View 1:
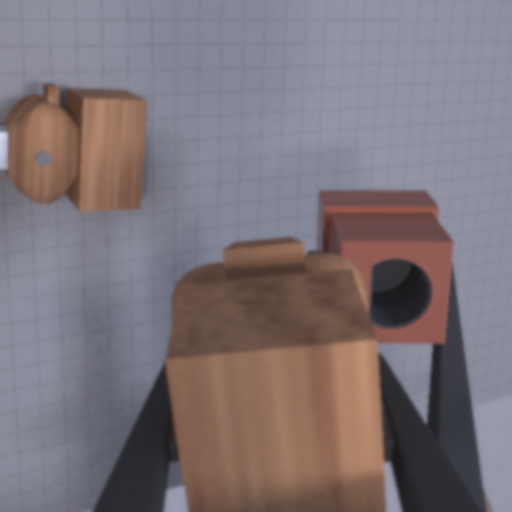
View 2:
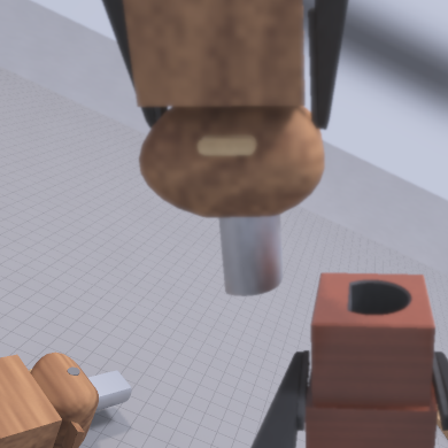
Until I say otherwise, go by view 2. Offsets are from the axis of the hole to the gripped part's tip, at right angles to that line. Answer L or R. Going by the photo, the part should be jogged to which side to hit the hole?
R
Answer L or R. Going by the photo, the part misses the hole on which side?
L
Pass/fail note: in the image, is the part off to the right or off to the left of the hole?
Off to the left
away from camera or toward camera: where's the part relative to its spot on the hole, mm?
away from camera, 6.5 mm
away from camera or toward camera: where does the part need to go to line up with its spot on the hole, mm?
toward camera, 6.5 mm
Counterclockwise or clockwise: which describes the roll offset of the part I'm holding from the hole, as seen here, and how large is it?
Counterclockwise, 6.1°.
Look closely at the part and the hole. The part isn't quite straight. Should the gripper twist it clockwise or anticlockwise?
clockwise
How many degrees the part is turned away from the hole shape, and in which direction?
6.1° counterclockwise
